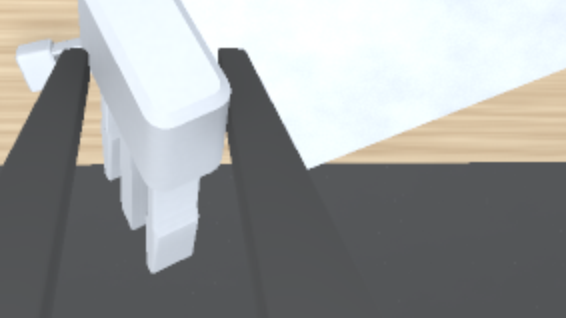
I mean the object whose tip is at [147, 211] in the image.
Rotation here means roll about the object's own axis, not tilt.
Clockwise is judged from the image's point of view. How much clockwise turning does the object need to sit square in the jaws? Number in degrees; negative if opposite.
25
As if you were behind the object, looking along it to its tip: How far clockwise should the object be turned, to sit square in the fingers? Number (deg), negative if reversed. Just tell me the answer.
25
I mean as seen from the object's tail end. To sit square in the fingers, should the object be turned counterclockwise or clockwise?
clockwise
